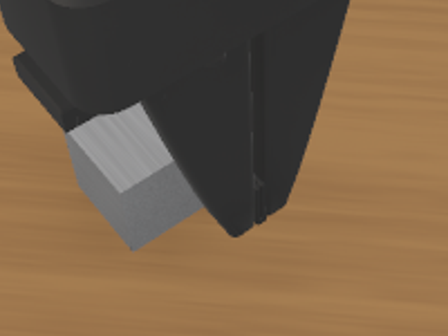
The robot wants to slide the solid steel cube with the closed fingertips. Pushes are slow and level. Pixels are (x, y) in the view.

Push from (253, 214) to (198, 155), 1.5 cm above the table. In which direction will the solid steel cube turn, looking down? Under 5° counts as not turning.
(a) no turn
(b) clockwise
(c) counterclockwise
c
